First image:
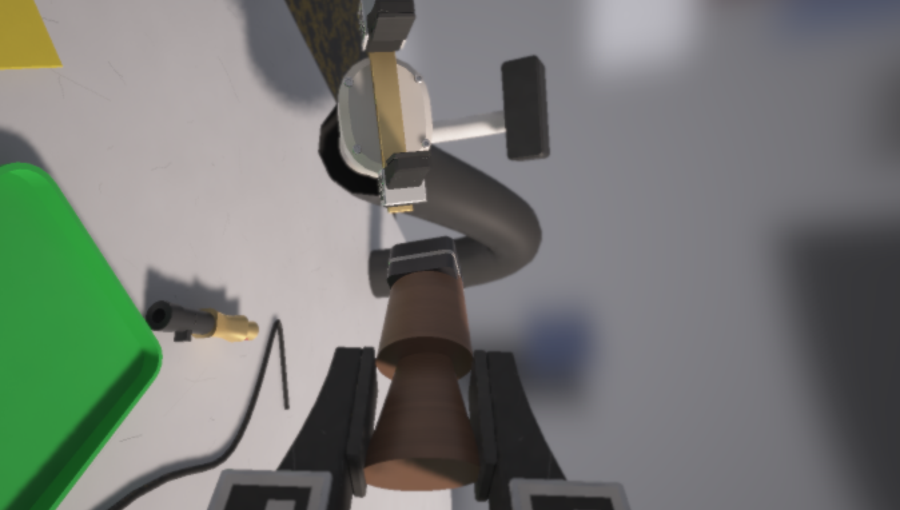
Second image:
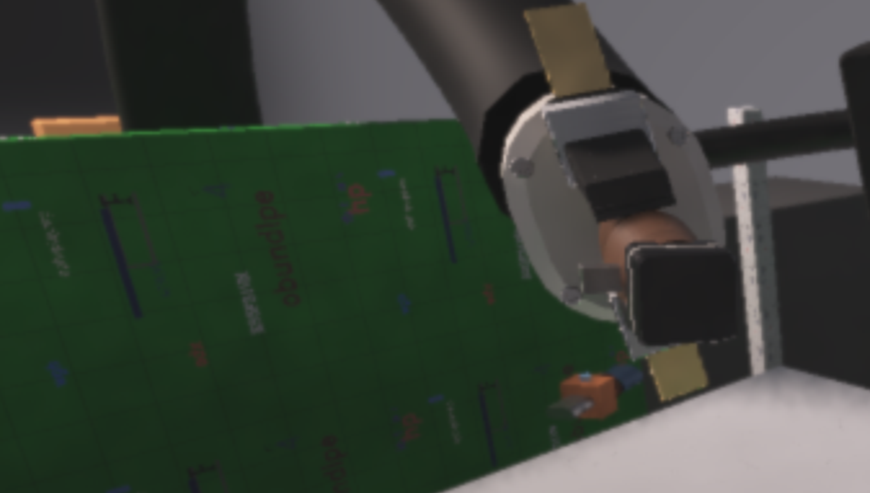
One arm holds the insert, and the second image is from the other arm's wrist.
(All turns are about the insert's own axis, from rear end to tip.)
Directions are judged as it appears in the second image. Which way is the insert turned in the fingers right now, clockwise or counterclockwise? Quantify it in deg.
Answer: clockwise, 15°

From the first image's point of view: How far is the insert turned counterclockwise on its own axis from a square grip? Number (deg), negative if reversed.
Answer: 15
